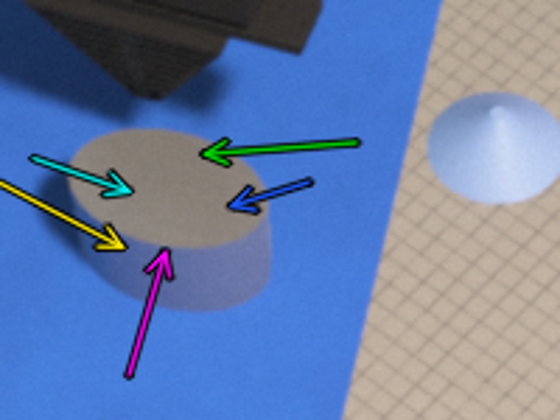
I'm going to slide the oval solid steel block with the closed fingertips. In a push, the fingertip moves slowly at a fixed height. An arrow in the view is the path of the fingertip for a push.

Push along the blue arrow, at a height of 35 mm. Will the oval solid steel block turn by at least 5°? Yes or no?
Yes
